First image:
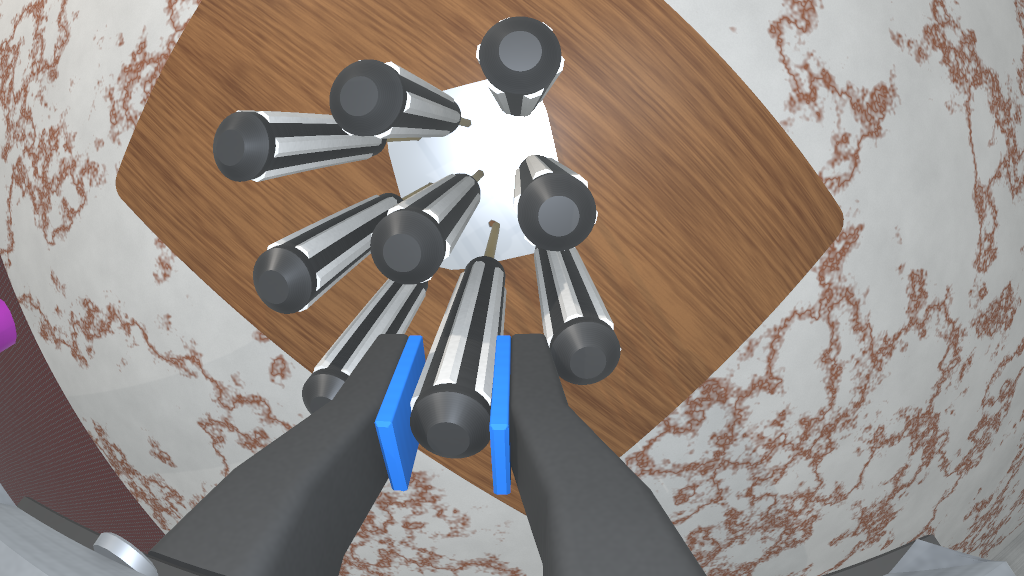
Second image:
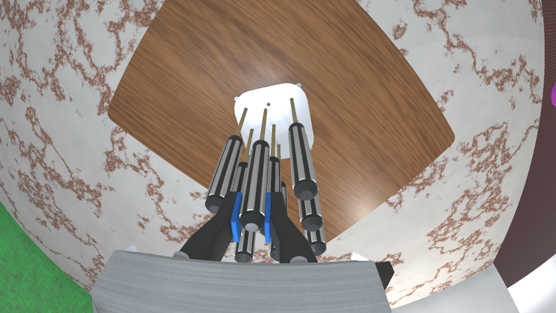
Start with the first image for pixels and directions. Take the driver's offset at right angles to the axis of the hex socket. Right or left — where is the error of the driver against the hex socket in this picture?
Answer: Right
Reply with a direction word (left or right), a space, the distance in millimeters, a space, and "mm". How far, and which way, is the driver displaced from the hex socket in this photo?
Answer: right 2.2 mm
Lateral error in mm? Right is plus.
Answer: 2.2 mm
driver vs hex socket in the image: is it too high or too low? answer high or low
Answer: high
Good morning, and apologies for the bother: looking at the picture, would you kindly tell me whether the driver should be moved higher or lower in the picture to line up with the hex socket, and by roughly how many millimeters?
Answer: Lower, by 1.4 mm
